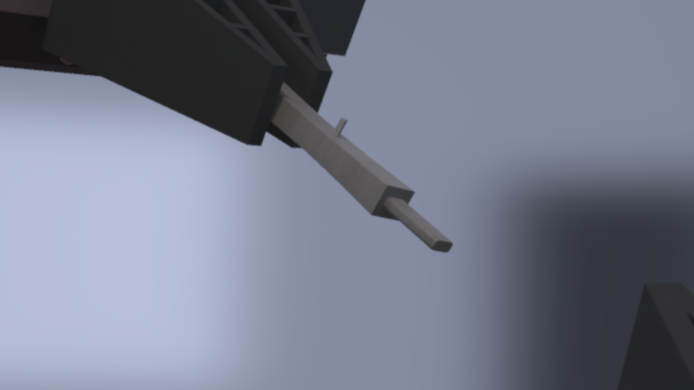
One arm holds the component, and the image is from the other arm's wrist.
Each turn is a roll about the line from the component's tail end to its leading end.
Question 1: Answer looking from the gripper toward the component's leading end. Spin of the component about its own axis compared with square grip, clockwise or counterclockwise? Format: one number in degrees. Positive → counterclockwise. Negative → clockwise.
9

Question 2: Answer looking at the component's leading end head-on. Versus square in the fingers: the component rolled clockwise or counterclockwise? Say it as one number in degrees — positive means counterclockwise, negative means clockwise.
-9
